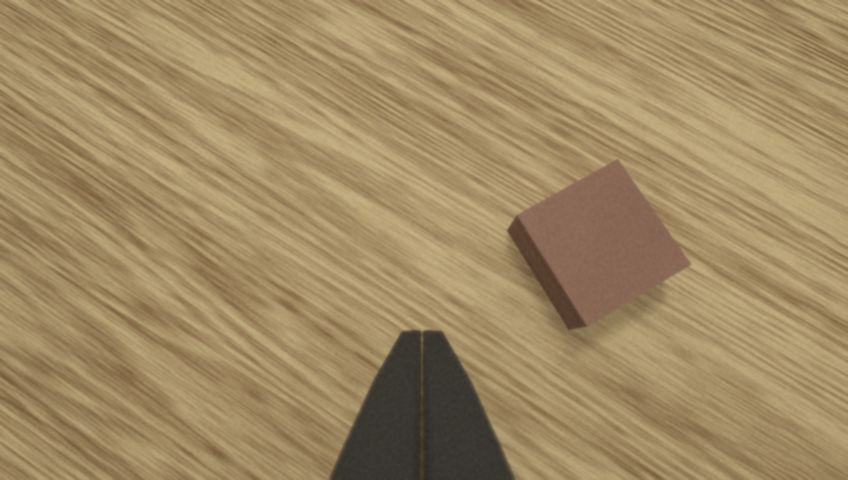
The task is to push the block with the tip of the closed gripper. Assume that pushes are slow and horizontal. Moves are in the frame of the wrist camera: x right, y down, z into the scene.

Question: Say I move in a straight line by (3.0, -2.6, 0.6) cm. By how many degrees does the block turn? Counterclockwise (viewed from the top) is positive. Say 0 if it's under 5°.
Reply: -19
